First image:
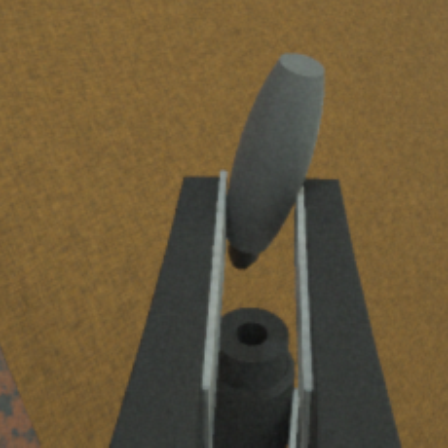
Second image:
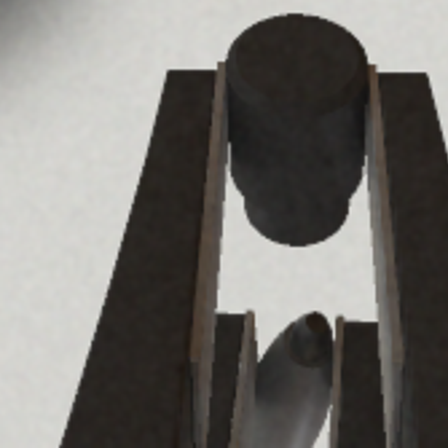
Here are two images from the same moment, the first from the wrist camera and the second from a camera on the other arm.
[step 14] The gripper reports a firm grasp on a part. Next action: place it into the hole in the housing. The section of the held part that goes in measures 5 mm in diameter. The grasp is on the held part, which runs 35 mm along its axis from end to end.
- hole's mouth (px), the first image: (251, 333)
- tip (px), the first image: (239, 263)
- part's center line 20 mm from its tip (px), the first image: (273, 155)
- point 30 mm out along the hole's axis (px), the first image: (262, 181)
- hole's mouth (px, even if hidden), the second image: (296, 202)
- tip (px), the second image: (316, 322)
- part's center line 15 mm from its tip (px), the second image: (293, 386)
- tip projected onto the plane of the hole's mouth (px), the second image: (318, 231)
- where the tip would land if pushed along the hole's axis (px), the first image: (234, 350)

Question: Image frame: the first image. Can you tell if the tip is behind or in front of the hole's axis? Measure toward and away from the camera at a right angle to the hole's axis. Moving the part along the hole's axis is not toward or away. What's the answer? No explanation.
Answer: in front

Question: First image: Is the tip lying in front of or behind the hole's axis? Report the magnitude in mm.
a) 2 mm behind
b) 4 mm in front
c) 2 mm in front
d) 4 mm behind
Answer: b

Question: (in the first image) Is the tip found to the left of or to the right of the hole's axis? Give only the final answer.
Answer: left

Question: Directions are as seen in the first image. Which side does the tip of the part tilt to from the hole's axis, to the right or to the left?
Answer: left

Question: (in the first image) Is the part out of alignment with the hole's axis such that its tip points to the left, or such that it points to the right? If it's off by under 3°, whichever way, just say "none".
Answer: left

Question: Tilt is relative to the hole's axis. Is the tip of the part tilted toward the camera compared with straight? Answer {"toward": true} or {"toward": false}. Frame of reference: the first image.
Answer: {"toward": true}

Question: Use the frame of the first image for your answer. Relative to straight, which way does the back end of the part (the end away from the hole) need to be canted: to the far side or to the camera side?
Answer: Camera side

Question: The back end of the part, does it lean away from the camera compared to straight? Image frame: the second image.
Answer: Yes
